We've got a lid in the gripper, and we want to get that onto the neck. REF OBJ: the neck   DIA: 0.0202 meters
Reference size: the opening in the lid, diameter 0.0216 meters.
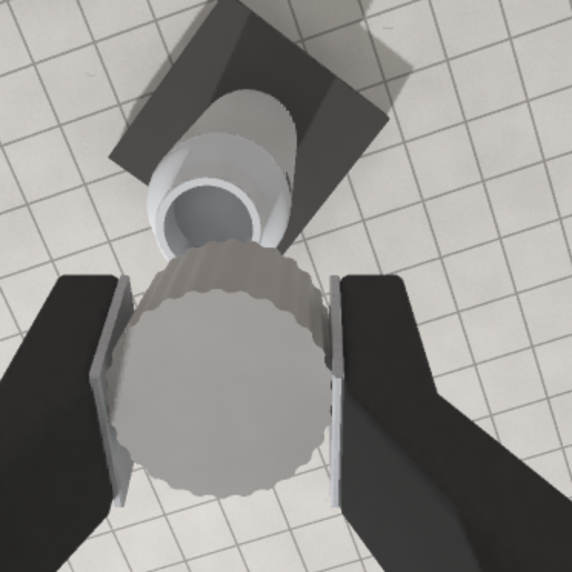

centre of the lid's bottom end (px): [234, 331]
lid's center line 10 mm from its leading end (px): [227, 362]
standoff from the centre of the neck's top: 42 mm
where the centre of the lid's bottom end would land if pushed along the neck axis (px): [254, 243]
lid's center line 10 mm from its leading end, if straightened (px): [227, 362]
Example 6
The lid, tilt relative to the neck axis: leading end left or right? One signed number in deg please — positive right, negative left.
0
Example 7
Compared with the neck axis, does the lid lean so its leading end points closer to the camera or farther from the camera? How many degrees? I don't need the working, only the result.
0°
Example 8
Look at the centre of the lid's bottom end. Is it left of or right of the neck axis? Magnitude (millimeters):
9 mm right
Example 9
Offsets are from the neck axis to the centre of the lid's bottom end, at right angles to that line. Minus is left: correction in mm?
-9 mm
